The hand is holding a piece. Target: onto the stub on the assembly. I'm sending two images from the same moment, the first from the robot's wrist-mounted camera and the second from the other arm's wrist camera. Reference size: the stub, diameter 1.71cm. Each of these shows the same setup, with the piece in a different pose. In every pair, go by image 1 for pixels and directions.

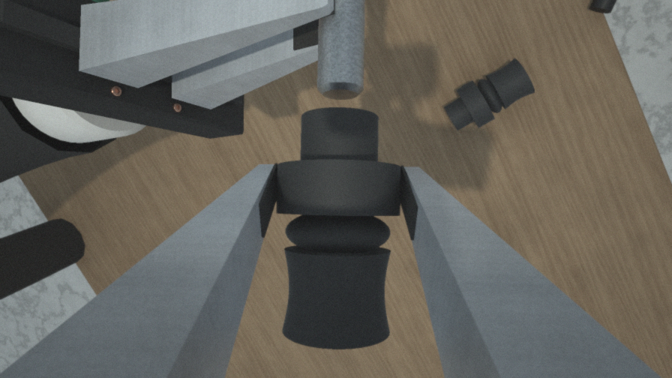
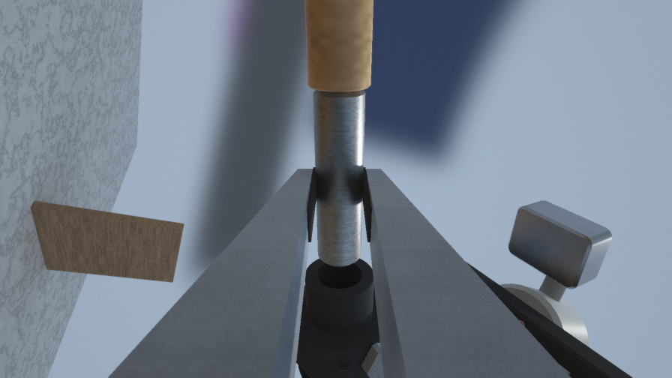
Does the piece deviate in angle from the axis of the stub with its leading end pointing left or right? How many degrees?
0°
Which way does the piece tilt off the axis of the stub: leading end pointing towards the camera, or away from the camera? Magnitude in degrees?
0°
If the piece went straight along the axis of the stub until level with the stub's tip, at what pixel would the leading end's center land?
[340, 94]
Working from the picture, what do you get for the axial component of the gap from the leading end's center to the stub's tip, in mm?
8.2 mm

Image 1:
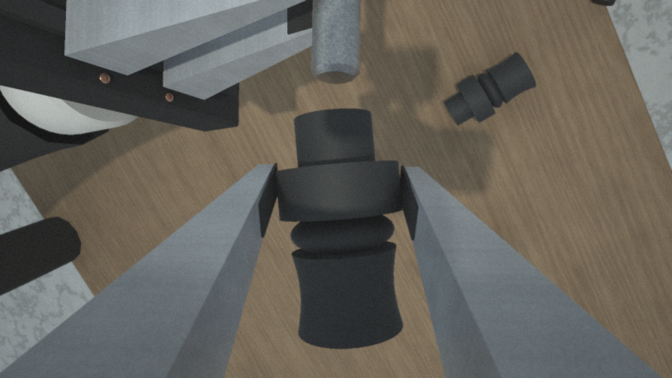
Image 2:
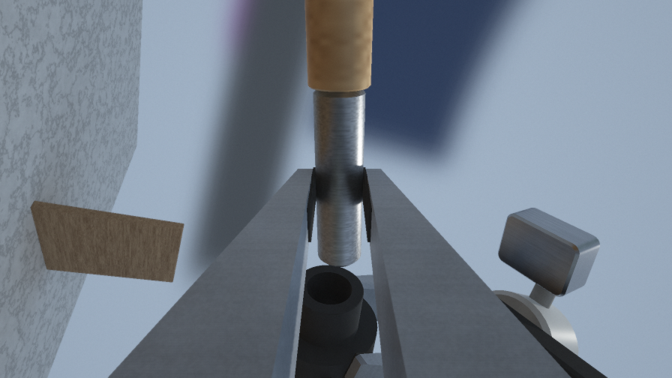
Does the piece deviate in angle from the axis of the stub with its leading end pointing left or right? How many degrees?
left, 6°
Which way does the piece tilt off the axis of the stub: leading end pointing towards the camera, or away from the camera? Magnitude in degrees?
towards, 3°
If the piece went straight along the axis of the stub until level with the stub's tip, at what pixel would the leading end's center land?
[333, 82]
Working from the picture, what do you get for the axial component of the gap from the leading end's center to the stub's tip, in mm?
12.5 mm

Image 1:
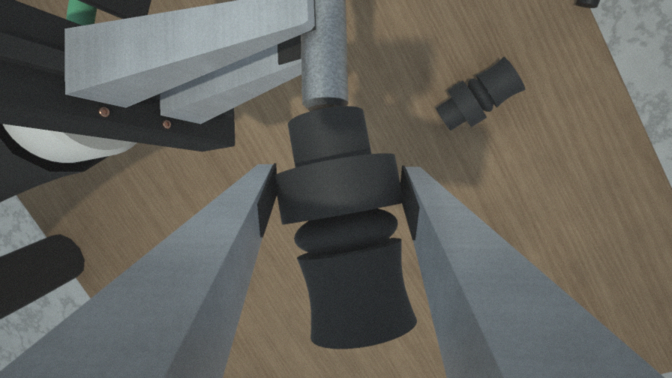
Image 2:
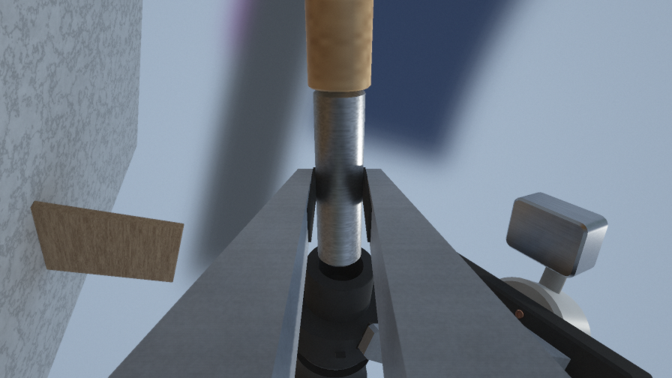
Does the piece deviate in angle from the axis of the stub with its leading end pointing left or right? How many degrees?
left, 9°
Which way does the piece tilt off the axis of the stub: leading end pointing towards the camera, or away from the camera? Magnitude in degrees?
0°
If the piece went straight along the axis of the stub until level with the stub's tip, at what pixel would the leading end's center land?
[325, 108]
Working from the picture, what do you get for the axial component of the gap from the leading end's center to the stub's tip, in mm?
3.4 mm
